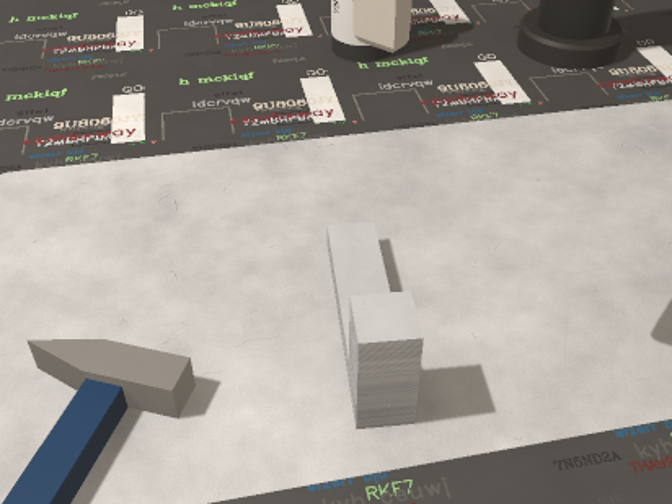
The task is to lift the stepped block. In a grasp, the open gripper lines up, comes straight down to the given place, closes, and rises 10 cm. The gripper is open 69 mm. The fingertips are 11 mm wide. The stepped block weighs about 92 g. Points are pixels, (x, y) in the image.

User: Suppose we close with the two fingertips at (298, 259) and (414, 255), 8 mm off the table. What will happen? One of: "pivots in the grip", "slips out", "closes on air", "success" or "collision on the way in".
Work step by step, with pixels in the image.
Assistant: Way in: clear.
The fingers overlap it by 8 mm from their tips.
Width at the pads: 28 mm
Once gripped, the pads press on it head-on.
Weight: about 92 g
Center of mass: (372, 326), 67 mm horizontally from the middle of where it's gripped
The pads can hold that.
Answer: success
